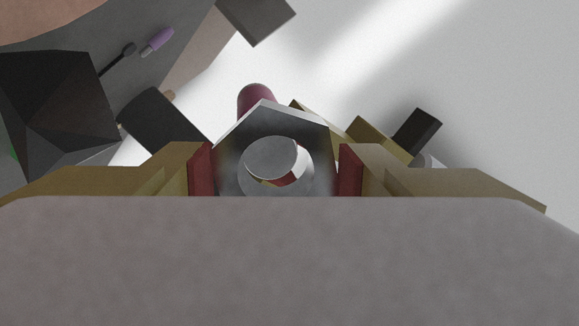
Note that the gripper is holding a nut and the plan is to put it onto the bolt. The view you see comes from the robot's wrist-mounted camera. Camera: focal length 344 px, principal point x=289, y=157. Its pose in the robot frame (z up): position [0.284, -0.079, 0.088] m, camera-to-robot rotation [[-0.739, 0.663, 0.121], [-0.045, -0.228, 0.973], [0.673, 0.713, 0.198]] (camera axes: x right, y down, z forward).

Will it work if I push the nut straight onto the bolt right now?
Not yet. Swing the nut's tail end 5° right and 5° away from the camera, pivoting on its leading end. Shift the nut 2.0 mm left and 2.4 mm away from the camera. Then guide it straight on.
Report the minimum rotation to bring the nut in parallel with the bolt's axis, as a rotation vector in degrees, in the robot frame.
[-7, 0, -2]
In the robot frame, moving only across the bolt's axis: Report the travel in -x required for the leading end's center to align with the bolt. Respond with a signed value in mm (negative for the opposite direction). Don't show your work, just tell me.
-2.9
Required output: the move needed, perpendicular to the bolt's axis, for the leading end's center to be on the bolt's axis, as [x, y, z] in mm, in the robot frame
[2.9, 0.2, 1.2]
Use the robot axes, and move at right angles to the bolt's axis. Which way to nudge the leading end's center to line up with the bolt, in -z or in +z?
+z
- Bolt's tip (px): x=270, y=154
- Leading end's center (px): x=276, y=156
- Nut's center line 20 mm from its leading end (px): x=275, y=172
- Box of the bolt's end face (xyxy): [243, 128, 296, 178]
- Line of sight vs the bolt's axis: 19°
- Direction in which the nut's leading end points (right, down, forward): [-0.04, -0.27, 0.96]
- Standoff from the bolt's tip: 11.1 mm
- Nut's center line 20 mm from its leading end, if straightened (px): x=282, y=176
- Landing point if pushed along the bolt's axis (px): x=273, y=147
